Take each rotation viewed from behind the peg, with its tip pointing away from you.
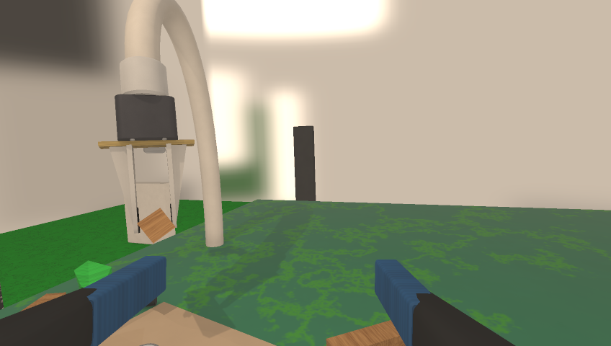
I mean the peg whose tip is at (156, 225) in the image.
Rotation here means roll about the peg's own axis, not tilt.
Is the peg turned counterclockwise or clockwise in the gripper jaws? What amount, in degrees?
30.8° clockwise
